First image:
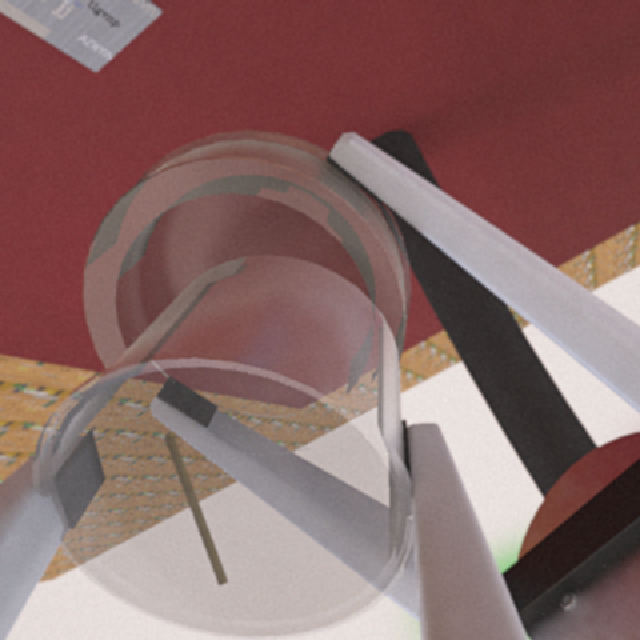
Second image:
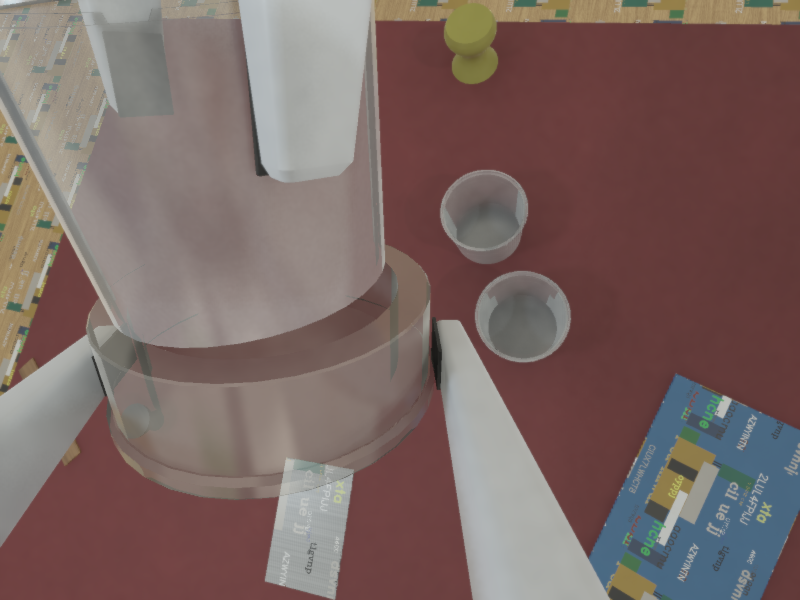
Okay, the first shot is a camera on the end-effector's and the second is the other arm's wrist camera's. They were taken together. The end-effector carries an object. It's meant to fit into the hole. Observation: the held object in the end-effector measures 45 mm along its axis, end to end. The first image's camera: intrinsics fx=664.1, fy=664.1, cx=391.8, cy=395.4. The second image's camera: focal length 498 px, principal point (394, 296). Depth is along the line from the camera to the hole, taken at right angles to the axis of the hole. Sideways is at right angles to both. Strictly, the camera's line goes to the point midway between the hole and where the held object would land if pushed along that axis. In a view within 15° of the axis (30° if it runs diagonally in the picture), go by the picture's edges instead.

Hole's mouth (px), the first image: (245, 324)
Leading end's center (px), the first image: (281, 366)
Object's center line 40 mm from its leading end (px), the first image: (234, 499)
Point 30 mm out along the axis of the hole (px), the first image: (212, 392)
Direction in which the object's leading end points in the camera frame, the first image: [0.05, -0.56, 0.83]
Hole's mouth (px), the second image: (269, 285)
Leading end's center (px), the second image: (254, 272)
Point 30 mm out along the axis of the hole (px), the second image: (249, 139)
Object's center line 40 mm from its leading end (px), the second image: (192, 30)
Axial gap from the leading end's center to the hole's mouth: 0.8 cm
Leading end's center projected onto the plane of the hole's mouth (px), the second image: (259, 309)
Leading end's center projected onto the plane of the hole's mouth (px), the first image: (287, 350)

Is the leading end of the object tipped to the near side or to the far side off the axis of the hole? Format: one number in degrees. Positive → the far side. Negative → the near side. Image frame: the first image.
-5

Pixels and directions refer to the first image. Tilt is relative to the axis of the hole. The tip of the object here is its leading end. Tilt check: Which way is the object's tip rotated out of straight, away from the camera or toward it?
The tip is rotated 5° toward the camera.

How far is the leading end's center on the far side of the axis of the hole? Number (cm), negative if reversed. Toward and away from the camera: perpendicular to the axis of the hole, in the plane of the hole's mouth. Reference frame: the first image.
0.2

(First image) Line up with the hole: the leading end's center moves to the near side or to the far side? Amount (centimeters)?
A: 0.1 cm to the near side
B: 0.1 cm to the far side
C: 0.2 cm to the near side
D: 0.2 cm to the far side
C

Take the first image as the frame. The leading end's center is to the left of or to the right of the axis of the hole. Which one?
Right

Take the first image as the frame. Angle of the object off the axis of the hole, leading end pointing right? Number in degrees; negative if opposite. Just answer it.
1

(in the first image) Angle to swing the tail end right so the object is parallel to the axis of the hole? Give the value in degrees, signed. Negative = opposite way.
1

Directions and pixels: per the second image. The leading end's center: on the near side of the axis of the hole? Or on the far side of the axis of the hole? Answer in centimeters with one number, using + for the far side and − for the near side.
-1.0

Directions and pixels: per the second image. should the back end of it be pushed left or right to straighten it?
right

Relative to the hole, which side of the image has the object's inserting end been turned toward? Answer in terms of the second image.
Right
